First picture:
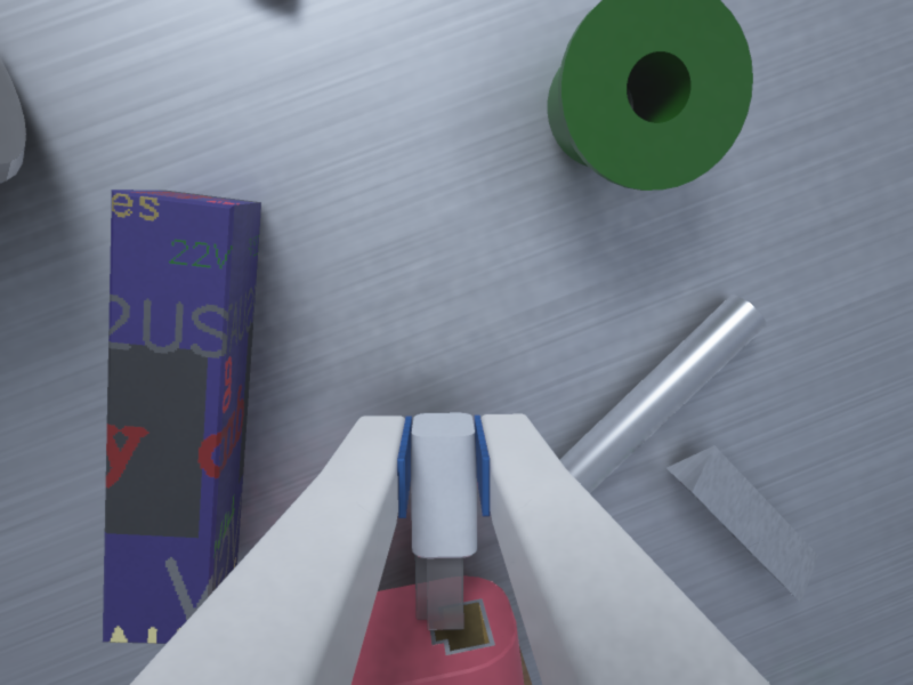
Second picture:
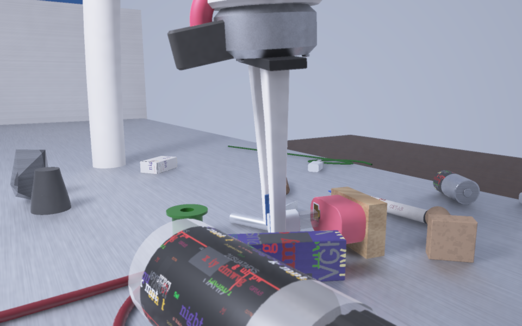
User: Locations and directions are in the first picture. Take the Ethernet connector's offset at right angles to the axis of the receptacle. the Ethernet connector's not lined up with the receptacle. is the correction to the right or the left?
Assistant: to the right

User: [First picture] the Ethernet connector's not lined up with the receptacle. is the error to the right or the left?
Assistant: to the left

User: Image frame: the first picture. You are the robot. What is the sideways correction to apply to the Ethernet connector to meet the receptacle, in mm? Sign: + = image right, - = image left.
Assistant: +3.3 mm

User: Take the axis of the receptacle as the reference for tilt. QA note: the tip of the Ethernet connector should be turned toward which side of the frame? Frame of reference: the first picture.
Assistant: Right

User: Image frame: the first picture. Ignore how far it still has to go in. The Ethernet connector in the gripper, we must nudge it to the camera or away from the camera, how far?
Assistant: To the camera, 3.4 mm.

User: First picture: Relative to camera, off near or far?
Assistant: Far

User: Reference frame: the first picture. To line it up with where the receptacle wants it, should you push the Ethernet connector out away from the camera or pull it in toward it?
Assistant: Pull in

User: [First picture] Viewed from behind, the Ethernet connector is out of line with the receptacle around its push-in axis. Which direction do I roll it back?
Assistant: Counterclockwise

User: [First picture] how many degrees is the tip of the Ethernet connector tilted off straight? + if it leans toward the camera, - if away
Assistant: +4°
